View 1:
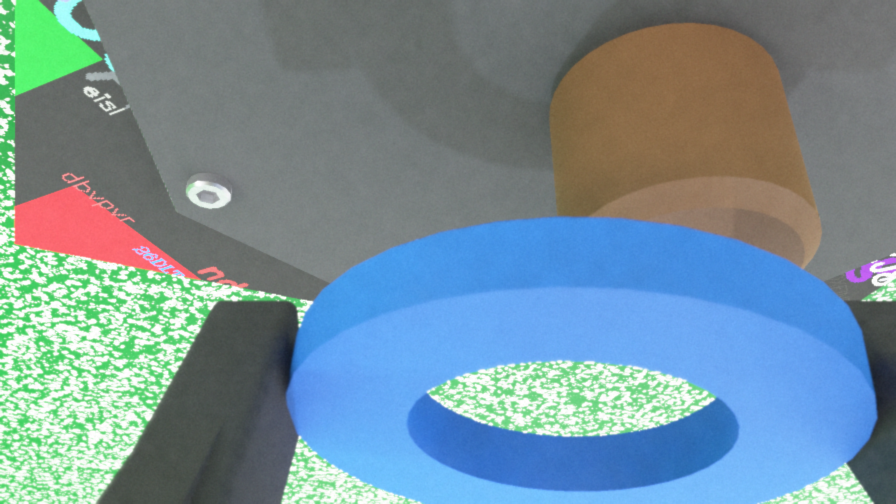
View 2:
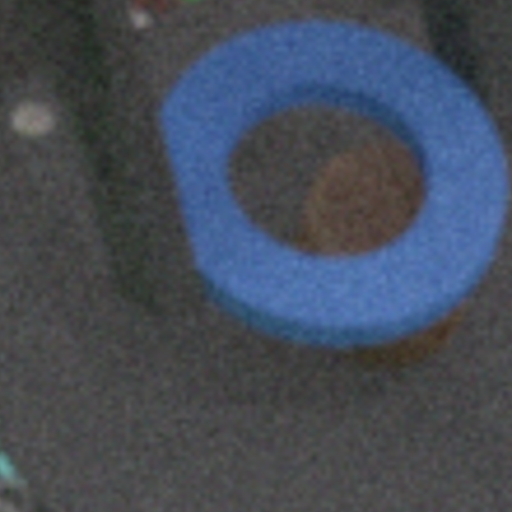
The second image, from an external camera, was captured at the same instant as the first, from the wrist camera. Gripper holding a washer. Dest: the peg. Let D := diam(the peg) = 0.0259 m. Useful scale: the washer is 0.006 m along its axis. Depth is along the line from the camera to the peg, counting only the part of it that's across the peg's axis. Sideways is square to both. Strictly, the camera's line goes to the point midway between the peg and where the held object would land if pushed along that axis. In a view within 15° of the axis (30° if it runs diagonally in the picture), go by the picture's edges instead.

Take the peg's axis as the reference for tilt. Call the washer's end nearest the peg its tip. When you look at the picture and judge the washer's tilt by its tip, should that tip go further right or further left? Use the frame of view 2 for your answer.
The tip should go further left.
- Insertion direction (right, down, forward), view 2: [0.01, 0.65, 0.76]
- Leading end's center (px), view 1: (568, 374)
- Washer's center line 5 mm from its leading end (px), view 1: (569, 426)
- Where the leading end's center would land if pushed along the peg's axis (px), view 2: (311, 237)
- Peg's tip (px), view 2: (398, 213)
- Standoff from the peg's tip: 12.7 mm
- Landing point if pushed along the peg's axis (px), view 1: (559, 258)
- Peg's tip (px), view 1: (691, 271)
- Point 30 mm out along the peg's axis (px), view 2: (433, 100)

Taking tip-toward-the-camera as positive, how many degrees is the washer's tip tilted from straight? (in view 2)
-3 degrees

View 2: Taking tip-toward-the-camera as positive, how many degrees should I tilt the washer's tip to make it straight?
3 degrees
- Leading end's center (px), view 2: (323, 191)

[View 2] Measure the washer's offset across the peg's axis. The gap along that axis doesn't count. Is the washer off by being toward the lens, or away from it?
Toward the lens, 8.5 mm.
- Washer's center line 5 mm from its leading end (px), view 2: (326, 173)

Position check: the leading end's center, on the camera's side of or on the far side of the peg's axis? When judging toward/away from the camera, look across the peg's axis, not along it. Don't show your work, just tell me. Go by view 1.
Camera's side

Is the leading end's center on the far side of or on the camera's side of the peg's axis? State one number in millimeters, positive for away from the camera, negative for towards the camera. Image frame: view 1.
-5.5

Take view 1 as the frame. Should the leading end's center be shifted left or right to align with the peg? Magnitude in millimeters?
12.7 mm right

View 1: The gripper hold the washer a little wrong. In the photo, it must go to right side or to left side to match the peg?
Right side
